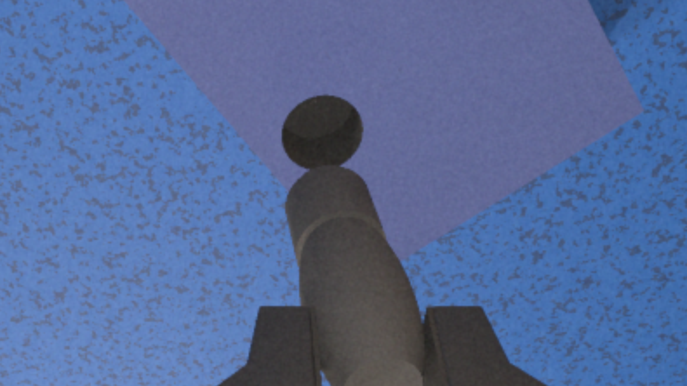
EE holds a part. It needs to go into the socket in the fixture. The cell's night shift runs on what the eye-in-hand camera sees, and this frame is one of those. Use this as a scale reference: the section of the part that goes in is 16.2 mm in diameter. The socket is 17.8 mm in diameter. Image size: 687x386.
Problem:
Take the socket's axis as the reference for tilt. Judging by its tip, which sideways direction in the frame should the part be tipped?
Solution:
Right
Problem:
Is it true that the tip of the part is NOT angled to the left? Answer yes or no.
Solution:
no
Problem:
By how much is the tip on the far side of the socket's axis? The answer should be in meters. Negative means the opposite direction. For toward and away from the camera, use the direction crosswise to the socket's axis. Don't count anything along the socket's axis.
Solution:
-0.0020
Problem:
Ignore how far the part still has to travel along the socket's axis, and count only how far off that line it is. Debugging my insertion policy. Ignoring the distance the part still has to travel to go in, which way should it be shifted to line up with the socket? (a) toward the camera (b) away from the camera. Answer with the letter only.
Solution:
b
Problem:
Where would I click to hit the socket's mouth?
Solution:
(322, 134)
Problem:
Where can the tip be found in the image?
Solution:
(324, 195)
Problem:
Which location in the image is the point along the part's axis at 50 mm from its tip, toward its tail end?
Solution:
(375, 366)
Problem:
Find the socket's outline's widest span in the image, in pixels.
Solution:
83 px
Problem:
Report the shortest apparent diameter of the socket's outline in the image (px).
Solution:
74 px
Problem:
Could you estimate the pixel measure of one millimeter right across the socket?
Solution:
4.7
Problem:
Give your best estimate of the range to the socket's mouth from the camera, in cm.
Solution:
20.2 cm
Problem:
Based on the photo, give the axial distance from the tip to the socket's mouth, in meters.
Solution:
0.0284 m
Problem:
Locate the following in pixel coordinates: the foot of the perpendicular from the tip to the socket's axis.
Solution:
(338, 201)
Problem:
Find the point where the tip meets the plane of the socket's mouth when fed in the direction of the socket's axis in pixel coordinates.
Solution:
(310, 128)
